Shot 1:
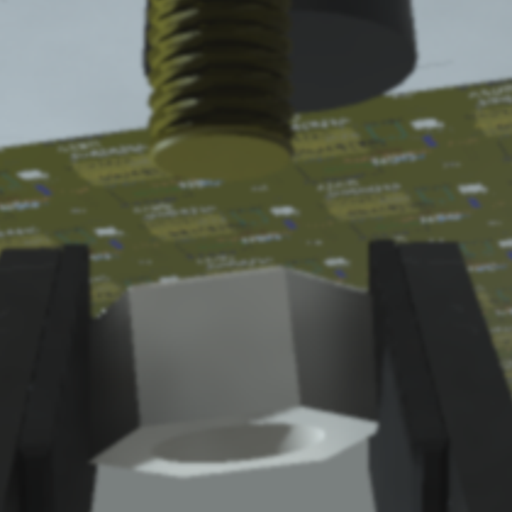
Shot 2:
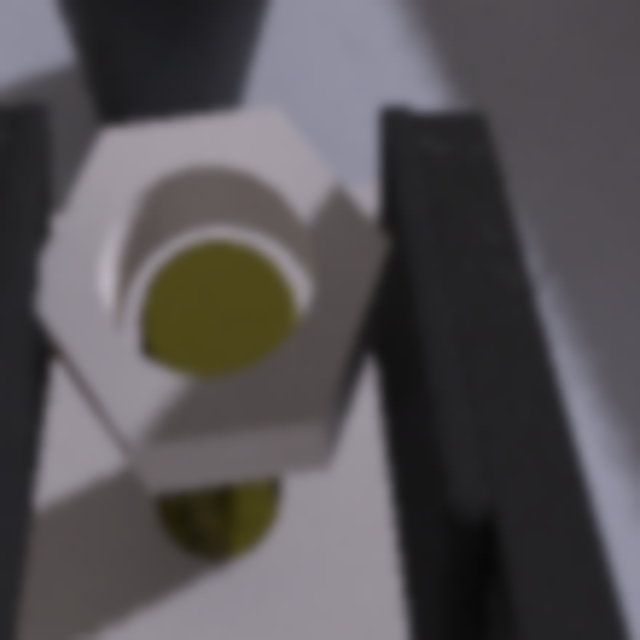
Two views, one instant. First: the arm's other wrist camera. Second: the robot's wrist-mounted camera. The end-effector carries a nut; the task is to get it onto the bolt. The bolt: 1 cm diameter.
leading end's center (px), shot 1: [223, 309]
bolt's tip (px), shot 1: [221, 159]
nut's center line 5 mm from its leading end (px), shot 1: [231, 387]
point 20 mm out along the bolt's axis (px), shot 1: [226, 459]
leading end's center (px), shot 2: [220, 324]
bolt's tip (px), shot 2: [219, 315]
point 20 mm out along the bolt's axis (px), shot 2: [221, 181]
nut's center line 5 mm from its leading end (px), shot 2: [212, 292]
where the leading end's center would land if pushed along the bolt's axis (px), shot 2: [219, 392]
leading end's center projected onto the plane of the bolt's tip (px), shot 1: [220, 136]
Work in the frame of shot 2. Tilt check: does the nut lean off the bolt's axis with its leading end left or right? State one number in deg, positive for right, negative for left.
4.9
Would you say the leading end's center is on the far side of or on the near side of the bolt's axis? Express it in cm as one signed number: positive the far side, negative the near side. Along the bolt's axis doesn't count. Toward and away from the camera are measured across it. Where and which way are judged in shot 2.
-0.44
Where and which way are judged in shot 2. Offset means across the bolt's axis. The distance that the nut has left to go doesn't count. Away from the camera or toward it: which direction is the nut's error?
Toward the camera.
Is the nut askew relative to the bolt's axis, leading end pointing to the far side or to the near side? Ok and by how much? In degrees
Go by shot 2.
0.3° to the far side
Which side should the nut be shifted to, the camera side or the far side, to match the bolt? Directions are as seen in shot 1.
The far side, 4.4 mm.
